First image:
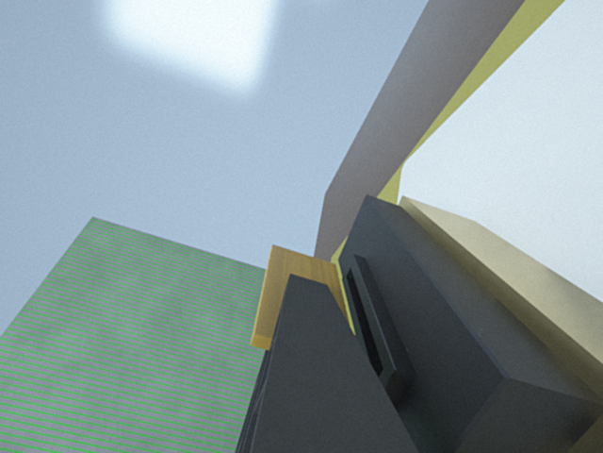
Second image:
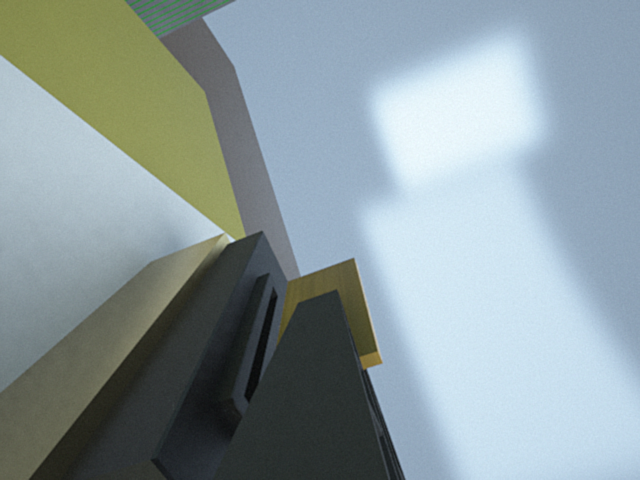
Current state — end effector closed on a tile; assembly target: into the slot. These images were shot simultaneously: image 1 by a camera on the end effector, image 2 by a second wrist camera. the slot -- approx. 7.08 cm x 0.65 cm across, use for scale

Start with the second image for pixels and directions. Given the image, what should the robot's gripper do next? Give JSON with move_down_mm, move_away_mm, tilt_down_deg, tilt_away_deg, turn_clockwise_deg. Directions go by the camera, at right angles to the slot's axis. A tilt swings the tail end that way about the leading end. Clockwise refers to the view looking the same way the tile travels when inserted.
{"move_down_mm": 0.5, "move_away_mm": -0.2, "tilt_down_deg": 0, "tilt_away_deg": 0, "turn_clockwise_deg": 0}

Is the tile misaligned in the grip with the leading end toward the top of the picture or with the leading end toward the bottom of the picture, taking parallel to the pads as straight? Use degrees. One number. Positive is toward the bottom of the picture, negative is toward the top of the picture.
0
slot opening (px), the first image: (360, 311)
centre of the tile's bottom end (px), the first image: (342, 305)
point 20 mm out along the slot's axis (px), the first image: (317, 298)
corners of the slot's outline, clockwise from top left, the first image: (350, 266), (383, 369), (375, 383), (346, 276)
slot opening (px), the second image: (265, 333)
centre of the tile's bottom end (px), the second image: (282, 325)
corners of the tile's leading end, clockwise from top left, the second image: (287, 281), (291, 289), (274, 397), (268, 386)
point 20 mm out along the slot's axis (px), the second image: (310, 317)
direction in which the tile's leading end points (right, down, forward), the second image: [-0.93, 0.35, 0.13]
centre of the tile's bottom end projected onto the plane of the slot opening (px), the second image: (265, 332)
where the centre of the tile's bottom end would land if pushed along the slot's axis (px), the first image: (359, 311)
